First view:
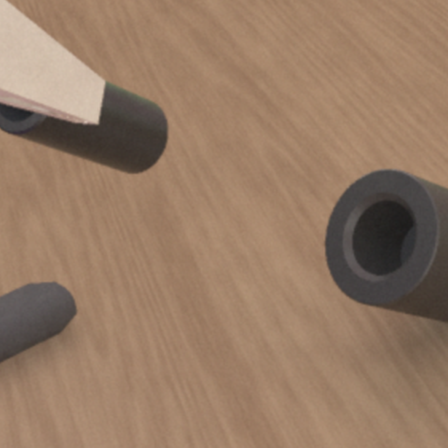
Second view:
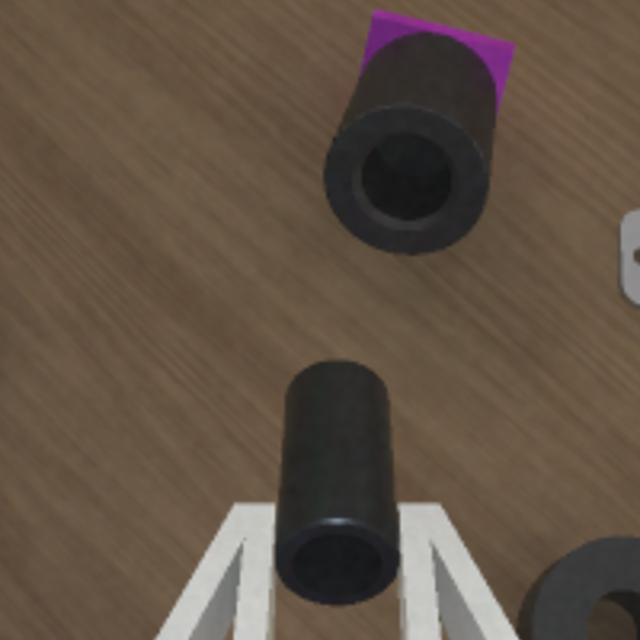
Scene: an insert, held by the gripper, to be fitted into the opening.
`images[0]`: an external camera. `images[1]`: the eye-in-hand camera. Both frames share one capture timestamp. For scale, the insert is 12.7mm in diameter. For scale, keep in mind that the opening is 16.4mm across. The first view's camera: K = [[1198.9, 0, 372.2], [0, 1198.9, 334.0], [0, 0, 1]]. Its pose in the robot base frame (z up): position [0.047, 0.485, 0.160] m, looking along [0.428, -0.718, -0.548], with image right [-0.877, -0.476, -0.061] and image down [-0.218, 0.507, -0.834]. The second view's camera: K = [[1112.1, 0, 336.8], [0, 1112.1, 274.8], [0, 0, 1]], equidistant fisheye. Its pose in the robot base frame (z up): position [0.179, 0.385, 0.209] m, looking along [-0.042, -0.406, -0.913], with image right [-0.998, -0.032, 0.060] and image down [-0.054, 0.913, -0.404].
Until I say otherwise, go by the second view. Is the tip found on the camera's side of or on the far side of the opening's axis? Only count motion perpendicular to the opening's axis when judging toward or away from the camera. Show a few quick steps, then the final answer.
The second view: tip at (337, 402), opening at (405, 183)
The first view: tip at (136, 136), opening at (379, 236)
Let g be the gap along the axis, d the offset away from the second view's camera, and s the offset to the right in the second view
s ≈ -1.2 mm
In the second view it looks 27.6 mm out along the axis: 0.44 g + 0.9 d + 0.01 s = 27.6
In the first view it looks 43.1 mm out along the axis: 0.59 g + 0.05 d - 0.81 s = 43.1
Solving: g = 71.8 mm, d = -4.4 mm
Final answer: camera's side
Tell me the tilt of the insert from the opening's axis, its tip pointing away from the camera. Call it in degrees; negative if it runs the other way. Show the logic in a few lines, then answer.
Tip at (337, 402)
20 mm back along its center line: (337, 514)
If it were straight, that would be at (306, 512)
The difference has a component of 5.0 px towards the camera
At about 6.79 px/mm, that's 5.0 / 6.79 = 0.7 mm
Its tail end leans asin(0.7 / 20) = 2° that way, so its tip points away from the camera
Final answer: 2
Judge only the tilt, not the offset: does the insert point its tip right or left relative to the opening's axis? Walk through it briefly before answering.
Tip at (337, 402)
20 mm back along its center line: (337, 514)
If it were straight, that would be at (306, 512)
The difference has a component of 30.2 px right
At about 9.4 px/mm, that's 30.2 / 9.4 = 3.2 mm
Its tail end leans asin(3.2 / 20) = 9° that way, so its tip points left
Final answer: left
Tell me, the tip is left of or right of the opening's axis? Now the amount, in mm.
left, 1.2 mm
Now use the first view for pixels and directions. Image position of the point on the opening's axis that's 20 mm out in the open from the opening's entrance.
(322, 219)
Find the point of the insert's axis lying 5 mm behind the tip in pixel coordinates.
(117, 129)
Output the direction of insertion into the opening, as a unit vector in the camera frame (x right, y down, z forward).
[0.57, 0.11, 0.82]
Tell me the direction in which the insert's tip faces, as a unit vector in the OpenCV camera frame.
[0.43, 0.08, 0.90]
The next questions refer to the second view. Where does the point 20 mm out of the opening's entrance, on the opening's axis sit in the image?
(391, 235)
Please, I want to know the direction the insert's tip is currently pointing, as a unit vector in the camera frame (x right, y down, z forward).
[0.00, -0.50, 0.87]
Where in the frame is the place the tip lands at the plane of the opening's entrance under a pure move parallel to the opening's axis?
(404, 161)
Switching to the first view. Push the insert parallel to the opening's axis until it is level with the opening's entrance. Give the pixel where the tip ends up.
(381, 216)
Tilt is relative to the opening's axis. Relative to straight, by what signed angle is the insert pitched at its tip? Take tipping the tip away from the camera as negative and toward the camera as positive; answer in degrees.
-9°
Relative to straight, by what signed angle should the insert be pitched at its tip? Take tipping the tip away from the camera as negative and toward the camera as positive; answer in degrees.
+9°
